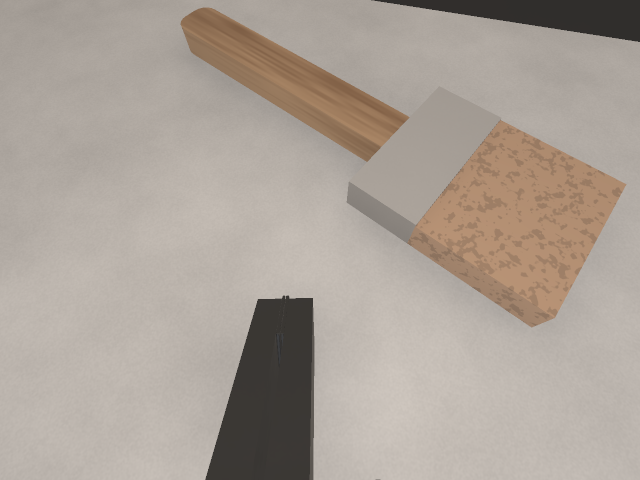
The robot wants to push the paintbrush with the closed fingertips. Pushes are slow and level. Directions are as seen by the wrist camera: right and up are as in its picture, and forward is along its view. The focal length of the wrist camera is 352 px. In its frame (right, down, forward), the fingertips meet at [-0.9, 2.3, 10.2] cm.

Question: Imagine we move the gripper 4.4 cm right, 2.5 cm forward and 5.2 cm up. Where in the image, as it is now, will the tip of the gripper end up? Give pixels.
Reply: [416, 159]

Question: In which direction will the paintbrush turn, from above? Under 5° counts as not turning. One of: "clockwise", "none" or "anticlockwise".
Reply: anticlockwise

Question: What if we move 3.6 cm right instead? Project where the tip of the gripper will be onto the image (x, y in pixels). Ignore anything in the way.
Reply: [410, 318]
